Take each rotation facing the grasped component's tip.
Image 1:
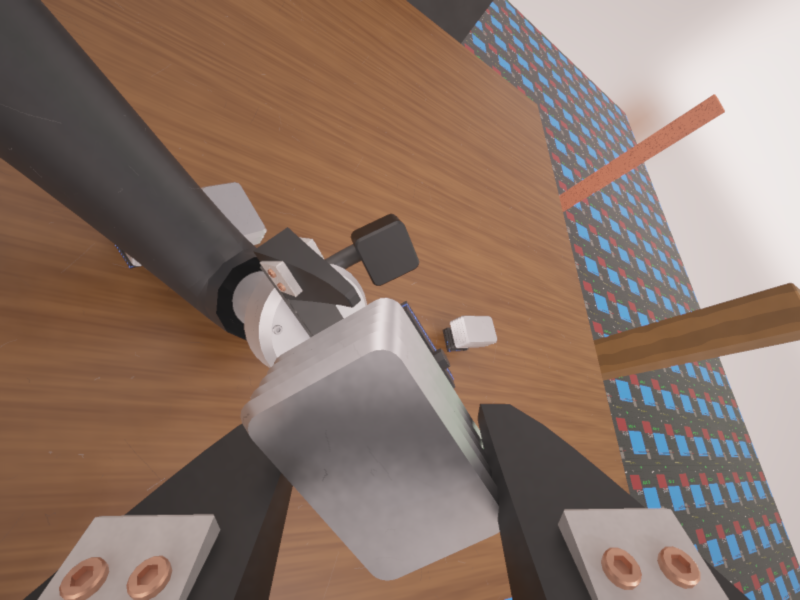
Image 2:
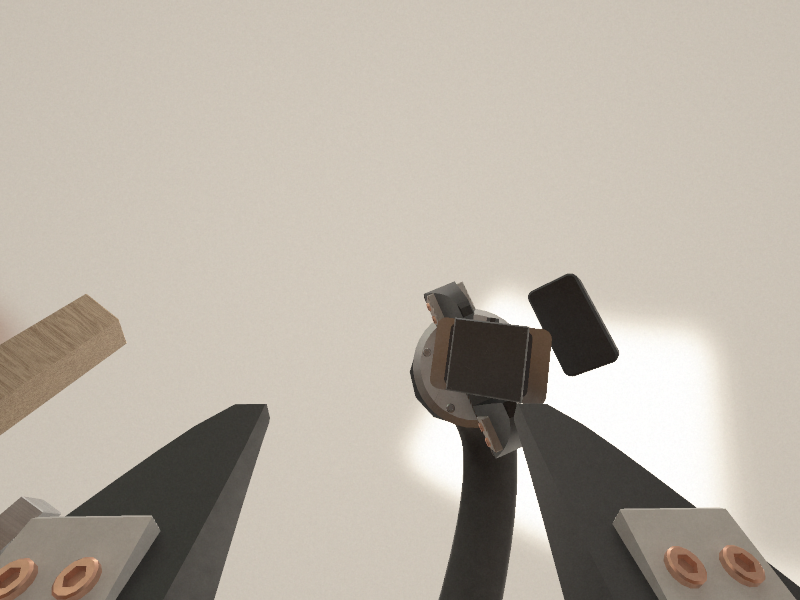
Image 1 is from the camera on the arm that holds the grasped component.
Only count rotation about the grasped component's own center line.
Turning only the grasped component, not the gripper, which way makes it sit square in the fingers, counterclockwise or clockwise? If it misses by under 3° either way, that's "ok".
Counterclockwise
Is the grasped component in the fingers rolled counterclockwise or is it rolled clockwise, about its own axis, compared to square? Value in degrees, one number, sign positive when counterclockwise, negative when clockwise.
-32
